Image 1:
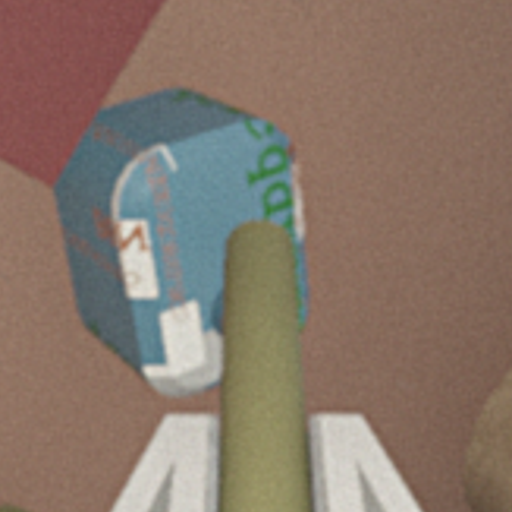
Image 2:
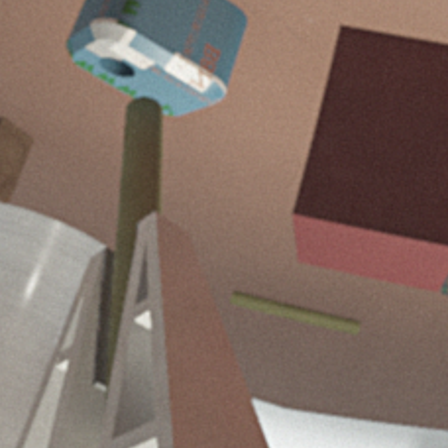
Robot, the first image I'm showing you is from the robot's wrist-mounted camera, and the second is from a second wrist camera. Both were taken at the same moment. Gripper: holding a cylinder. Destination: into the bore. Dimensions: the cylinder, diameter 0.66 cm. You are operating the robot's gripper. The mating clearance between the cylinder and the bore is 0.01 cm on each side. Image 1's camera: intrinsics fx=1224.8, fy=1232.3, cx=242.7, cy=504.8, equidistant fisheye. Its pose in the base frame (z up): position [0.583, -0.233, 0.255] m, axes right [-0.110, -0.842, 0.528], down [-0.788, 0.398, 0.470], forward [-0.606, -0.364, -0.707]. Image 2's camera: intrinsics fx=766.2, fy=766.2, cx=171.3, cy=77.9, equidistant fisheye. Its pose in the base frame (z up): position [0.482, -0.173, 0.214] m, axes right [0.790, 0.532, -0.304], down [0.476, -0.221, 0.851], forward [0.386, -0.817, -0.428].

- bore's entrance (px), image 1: (239, 309)
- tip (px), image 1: (258, 250)
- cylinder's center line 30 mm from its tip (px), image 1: (263, 439)
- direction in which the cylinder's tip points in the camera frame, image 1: [0.00, -0.64, 0.77]
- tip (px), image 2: (144, 111)
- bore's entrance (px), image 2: (116, 67)
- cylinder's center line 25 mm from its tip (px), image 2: (139, 214)
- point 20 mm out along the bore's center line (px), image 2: (76, 171)
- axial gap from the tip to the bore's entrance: 4.4 mm
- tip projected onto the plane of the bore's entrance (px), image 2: (152, 89)
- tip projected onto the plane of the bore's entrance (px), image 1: (234, 236)
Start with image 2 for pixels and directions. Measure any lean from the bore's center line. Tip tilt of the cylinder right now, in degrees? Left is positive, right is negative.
+9.9°
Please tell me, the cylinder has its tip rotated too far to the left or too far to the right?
Too far to the left.
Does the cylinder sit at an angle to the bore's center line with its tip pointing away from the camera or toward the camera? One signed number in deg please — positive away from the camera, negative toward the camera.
31.0
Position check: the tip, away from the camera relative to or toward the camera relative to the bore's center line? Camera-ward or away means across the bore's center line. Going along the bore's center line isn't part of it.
away
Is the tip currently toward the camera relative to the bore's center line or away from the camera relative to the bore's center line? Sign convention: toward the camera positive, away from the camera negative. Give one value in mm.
-3.5
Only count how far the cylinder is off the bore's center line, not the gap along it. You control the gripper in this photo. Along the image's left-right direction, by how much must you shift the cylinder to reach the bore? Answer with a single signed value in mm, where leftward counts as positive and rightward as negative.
+7.1 mm
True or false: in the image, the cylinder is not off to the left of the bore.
True
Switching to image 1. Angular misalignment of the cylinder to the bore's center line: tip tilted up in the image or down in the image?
up
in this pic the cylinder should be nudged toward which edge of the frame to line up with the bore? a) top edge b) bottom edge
b
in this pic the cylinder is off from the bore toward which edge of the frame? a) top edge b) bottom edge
a
